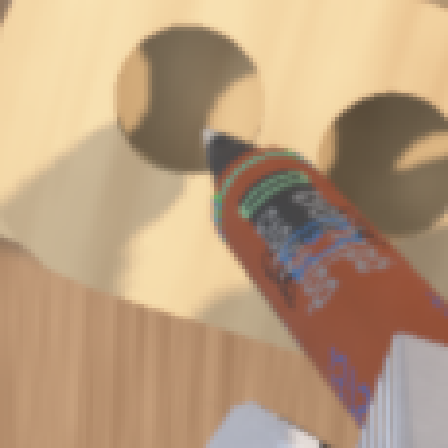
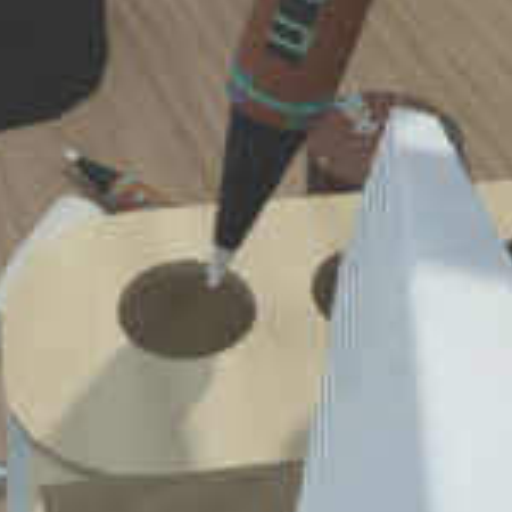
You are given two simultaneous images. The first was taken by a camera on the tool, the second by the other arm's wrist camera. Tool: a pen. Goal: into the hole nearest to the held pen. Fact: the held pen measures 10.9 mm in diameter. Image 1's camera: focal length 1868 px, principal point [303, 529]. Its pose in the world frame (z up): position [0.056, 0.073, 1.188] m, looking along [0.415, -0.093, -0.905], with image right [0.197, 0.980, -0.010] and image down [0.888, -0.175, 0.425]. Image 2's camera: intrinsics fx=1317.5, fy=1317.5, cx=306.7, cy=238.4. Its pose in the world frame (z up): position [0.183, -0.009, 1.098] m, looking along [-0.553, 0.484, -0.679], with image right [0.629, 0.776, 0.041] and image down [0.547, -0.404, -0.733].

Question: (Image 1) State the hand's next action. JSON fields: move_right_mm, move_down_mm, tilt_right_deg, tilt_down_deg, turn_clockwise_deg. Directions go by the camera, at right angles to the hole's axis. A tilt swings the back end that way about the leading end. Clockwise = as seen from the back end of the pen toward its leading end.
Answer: {"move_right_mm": -2.2, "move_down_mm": -2.1, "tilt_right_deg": -16, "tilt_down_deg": -2, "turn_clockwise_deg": 0}
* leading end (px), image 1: [207, 132]
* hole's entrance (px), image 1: [189, 101]
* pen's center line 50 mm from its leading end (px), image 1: [345, 295]
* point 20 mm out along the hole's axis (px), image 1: [175, 147]
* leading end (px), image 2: [211, 283]
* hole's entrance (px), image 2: [187, 308]
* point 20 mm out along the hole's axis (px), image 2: [183, 174]
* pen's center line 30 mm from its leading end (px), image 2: [291, 58]
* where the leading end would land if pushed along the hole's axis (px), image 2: [212, 314]
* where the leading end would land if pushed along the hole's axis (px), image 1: [210, 121]
